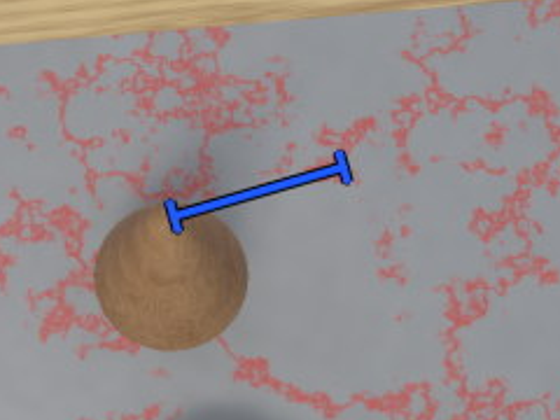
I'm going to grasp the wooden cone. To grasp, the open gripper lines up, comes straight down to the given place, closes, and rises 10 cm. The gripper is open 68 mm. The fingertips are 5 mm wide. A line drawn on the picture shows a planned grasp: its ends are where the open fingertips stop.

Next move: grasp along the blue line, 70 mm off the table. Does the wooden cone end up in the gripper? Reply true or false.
false
